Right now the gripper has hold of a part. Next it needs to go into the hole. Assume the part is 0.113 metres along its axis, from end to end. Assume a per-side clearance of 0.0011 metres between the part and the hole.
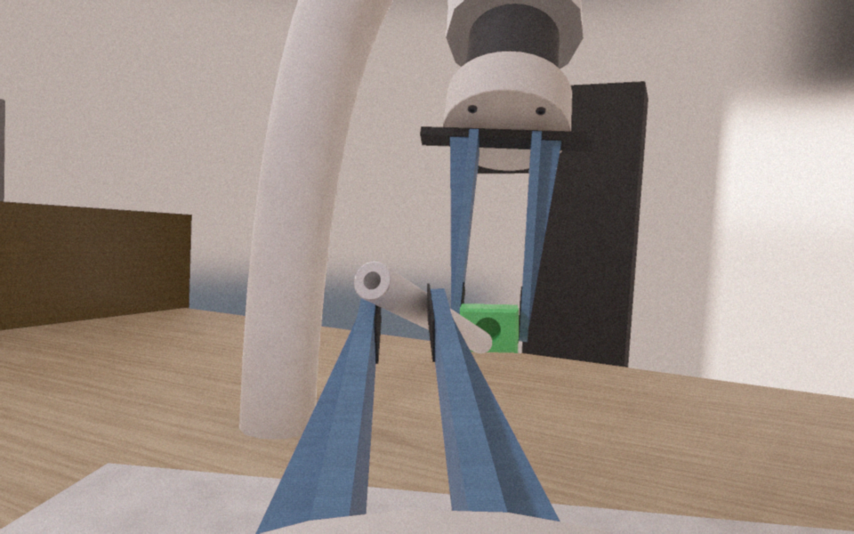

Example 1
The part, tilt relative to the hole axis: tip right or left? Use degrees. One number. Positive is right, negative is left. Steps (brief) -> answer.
Tip at [481, 342]
50 mm back along its center line: [448, 323]
If it were straight, that would be at [476, 373]
The difference has a component of 29.6 px left
At about 3.09 px/mm, that's 29.6 / 3.09 = 9.6 mm
Its back end leans asin(9.6 / 50) = 11° that way, so its tip points right
Answer: 11
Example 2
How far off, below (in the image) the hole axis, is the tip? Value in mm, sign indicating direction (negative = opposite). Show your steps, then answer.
Tip at [481, 342], hole at [487, 330]
Gap along the axis ≈ 13.8 mm
Pushed straight in, it lands at [481, 336]
Its miss has a component of 5.9 px down in the image
Scale that way ≈ 2.29 px/mm
Offset = 5.9 / 2.29 = 2.6 mm
Answer: 2.6
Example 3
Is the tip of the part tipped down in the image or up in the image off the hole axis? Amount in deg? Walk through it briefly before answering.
Tip at [481, 342]
50 mm back along its center line: [448, 323]
If it were straight, that would be at [476, 373]
The difference has a component of 46.6 px up in the image
At about 3.05 px/mm, that's 46.6 / 3.05 = 15.3 mm
Its back end leans asin(15.3 / 50) = 18° that way, so its tip points down in the image
Answer: Down, 18°
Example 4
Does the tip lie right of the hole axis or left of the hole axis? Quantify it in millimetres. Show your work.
Tip at [481, 342], hole at [487, 330]
Gap along the axis ≈ 13.8 mm
Pushed straight in, it lands at [481, 336]
Its miss has a component of 5.8 px left
Scale that way ≈ 2.33 px/mm
Offset = 5.8 / 2.33 = 2.5 mm
Answer: Left, 2.5 mm
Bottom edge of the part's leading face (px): [480, 353]
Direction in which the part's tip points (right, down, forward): [0.30, 0.24, 0.92]
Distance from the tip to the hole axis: 3.6 mm
